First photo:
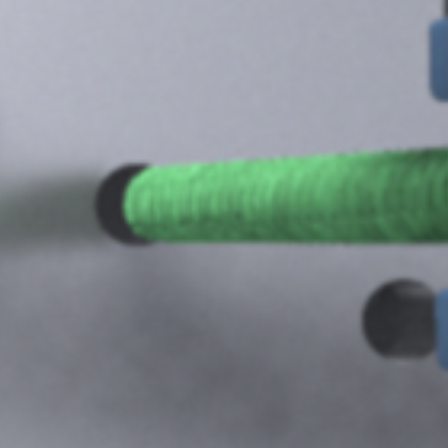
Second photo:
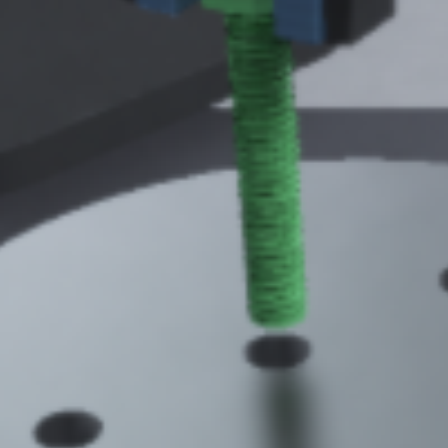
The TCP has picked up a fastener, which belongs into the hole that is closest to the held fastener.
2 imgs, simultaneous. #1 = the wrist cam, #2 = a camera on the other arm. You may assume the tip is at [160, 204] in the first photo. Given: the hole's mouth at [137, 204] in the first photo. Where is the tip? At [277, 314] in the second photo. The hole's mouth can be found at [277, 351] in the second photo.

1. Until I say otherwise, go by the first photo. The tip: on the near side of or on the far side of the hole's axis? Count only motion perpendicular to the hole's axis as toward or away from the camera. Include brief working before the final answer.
The first photo: tip at [160, 204], hole at [137, 204]
The second photo: tip at [277, 314], hole at [277, 351]
Let g be the gap along the axis, d the offset away from the first photo's camera, and s the offset downward in the first photo
s ≈ 0.0 mm
In the first photo it looks 2.1 mm out along the axis: 0.51 g + 0.86 d = 2.1
In the second photo it looks 4.7 mm out along the axis: 0.84 g - 0.44 d + 0.31 s = 4.7
Solving: g = 5.2 mm, d = -0.7 mm
=> Near side

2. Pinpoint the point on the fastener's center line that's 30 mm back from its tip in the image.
[380, 197]

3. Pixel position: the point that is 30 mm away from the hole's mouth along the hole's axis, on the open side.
[342, 196]

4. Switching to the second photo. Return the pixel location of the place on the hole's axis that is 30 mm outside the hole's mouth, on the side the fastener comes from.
[264, 146]

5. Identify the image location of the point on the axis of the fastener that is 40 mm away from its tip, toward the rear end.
[258, 32]

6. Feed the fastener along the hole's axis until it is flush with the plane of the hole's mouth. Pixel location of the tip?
[279, 348]

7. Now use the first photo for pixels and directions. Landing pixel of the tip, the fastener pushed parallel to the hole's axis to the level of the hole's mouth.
[131, 205]

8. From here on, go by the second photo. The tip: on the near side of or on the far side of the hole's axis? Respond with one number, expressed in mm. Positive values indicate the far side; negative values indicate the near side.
0.6
